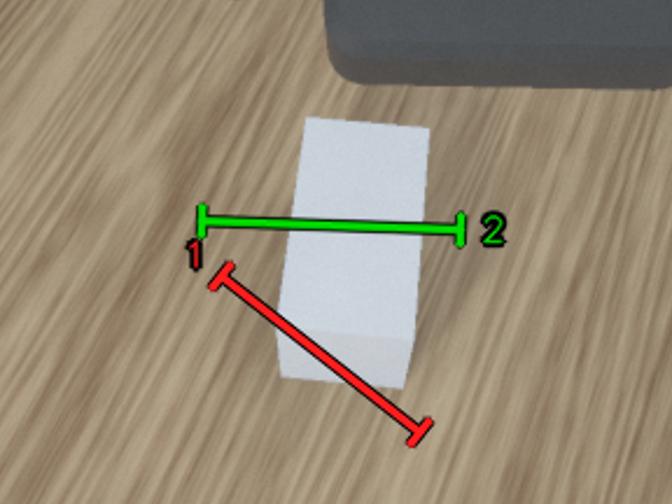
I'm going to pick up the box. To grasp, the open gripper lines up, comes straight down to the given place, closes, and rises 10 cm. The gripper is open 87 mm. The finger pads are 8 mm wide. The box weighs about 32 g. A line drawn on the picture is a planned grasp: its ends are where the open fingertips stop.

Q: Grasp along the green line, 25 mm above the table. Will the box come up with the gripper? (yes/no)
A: yes
